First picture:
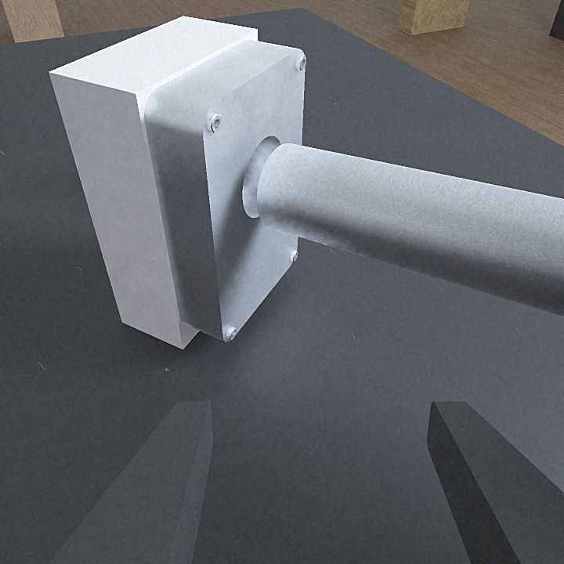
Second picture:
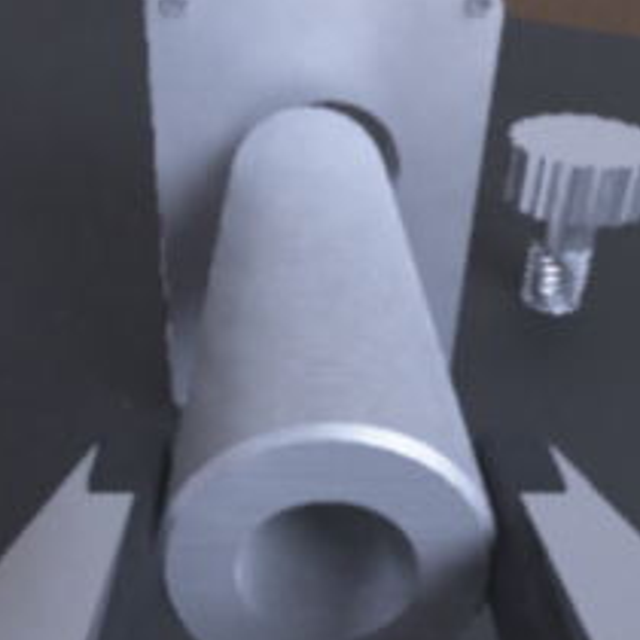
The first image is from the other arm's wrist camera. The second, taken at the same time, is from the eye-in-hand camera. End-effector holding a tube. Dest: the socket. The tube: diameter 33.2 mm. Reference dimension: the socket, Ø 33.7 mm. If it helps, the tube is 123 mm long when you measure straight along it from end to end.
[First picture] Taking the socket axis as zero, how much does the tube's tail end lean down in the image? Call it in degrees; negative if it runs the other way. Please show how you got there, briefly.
Leading end at (281, 186)
50 mm back along its center line: (403, 217)
If it were straight, that would be at (406, 223)
The difference has a component of 4.6 px up in the image
At about 2.91 px/mm, that's 4.6 / 2.91 = 1.6 mm
Its tail end leans asin(1.6 / 50) = 2° that way, so its leading end points down in the image
So: -2
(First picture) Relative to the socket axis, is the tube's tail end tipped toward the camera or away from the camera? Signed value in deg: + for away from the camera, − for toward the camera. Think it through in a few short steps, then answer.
If it were straight, the tube would be seen about 67° from end-on
It's seen about 59° from end-on
Its tail end leans 67 - 59 = 8° toward the camera, so its leading end points away from the camera
So: -8
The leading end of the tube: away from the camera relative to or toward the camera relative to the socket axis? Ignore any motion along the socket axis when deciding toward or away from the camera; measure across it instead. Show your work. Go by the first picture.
The first picture: leading end at (281, 186), socket at (263, 177)
The second picture: leading end at (307, 186), socket at (326, 175)
Let g be the gap along the axis, d the offset away from the first picture's camera, and s the offset downward in the first picture
s ≈ 1.4 mm
In the first picture it looks 7.6 mm out along the axis: 0.91 g + 0.42 d = 7.6
In the second picture it looks -4.6 mm across the axis (right is positive): 0.59 d - 0.8 s = -4.6
Solving: g = 11.1 mm, d = -5.9 mm
So: Toward
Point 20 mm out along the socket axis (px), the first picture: (308, 190)
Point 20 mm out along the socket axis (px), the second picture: (338, 212)
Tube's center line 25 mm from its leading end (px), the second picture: (309, 226)
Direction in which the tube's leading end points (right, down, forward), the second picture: [0.00, -0.51, 0.86]
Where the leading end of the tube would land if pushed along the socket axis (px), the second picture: (302, 166)
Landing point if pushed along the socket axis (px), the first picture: (256, 179)
